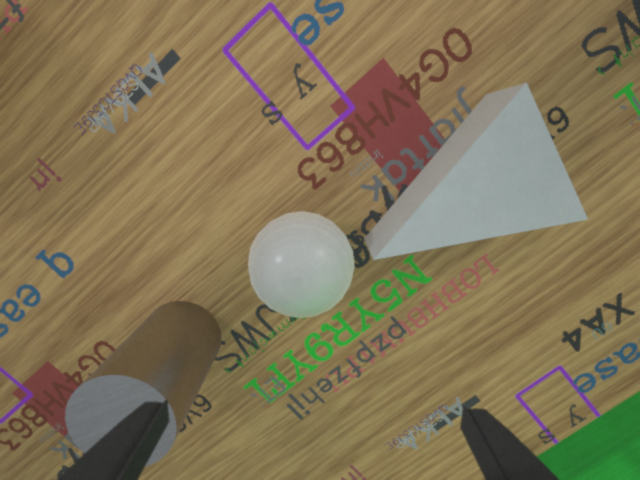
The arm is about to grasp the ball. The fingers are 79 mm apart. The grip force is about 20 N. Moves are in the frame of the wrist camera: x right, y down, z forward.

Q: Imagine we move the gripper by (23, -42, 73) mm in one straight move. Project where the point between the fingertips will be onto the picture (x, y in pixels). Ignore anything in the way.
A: (367, 251)

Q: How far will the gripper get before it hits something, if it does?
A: About 77 mm

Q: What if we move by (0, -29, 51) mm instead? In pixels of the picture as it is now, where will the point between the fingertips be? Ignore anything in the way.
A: (316, 283)

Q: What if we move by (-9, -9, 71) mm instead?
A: (297, 324)

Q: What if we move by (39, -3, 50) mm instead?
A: (413, 350)

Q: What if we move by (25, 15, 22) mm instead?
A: (393, 428)

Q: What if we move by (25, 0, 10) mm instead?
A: (400, 399)

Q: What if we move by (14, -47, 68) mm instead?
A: (348, 239)

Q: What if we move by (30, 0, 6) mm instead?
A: (422, 405)
